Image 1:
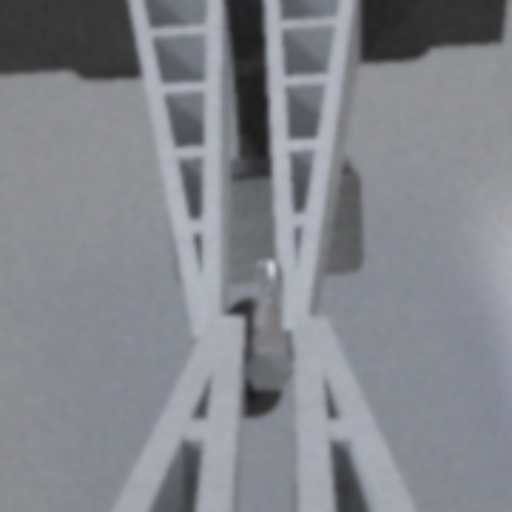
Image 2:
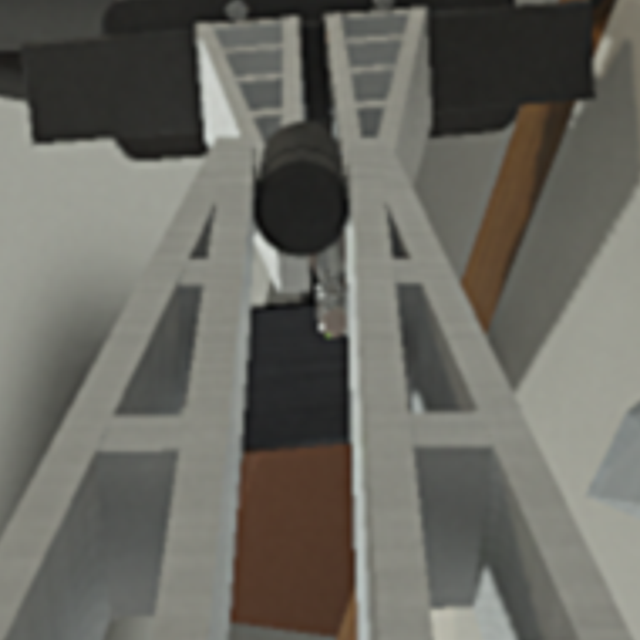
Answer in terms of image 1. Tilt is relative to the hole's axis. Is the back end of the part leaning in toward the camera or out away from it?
away
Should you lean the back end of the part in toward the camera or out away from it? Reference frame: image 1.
toward
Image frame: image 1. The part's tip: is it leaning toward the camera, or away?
toward
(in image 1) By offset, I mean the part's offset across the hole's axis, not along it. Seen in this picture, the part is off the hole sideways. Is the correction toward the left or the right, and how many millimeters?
Toward the left, 2.3 mm
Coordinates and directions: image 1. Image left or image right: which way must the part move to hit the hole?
Image left
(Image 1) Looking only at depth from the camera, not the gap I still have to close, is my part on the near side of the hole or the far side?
It's on the near side.
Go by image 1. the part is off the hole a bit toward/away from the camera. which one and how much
toward, 21.0 mm
